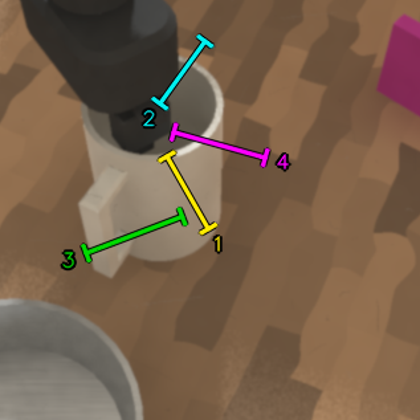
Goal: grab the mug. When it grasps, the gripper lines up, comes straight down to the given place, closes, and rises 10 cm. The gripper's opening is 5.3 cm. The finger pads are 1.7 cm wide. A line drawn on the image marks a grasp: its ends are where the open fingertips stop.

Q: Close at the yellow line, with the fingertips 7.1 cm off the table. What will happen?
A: It's held firmly, and lifts cleanly.
